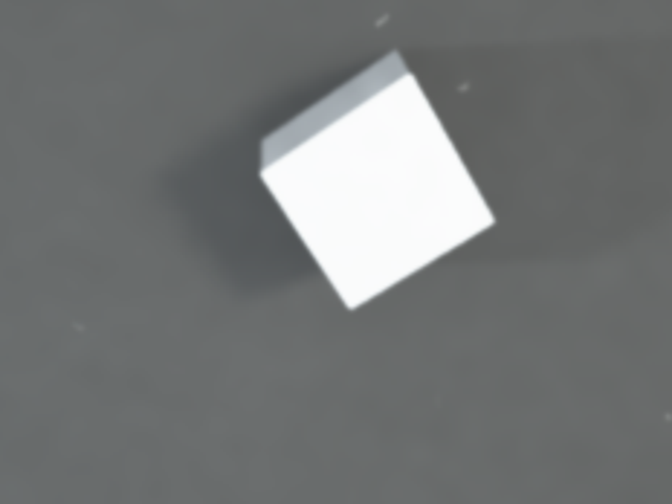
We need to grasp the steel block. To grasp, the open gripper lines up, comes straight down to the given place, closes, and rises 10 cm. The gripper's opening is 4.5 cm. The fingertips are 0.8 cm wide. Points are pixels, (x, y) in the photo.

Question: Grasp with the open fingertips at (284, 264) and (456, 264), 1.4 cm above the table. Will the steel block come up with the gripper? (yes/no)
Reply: no
